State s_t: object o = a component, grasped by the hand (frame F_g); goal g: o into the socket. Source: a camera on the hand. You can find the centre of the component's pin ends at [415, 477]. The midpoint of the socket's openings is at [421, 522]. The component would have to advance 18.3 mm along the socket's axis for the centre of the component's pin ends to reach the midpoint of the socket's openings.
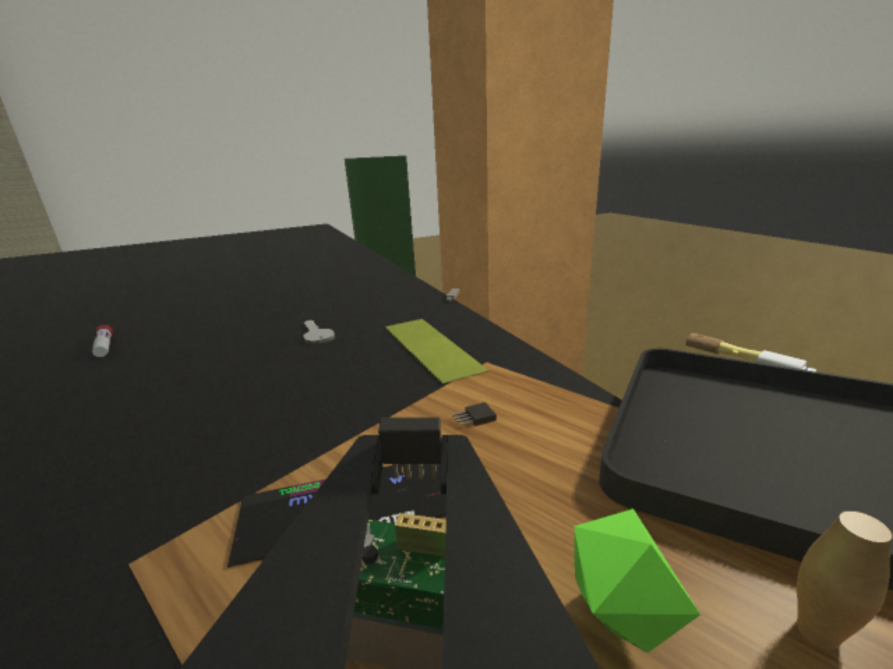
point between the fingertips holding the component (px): [413, 439]
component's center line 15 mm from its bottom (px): [411, 443]
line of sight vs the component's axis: 34 deg
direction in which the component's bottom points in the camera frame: [0.00, 0.77, 0.64]
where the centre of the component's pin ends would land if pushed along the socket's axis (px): [420, 526]
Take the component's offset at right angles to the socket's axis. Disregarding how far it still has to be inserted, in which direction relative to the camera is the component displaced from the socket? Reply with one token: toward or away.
toward
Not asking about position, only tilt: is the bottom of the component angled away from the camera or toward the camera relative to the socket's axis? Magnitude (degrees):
16 deg away
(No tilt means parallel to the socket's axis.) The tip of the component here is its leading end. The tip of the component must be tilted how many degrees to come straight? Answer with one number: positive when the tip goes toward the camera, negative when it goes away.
+16°
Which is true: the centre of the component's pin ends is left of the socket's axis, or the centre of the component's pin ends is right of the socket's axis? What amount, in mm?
1 mm left
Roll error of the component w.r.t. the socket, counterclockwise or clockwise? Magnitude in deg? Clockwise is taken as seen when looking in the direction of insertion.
13 deg counterclockwise
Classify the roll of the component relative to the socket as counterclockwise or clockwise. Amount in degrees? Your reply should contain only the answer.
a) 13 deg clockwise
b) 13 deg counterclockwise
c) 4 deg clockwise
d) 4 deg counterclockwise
b
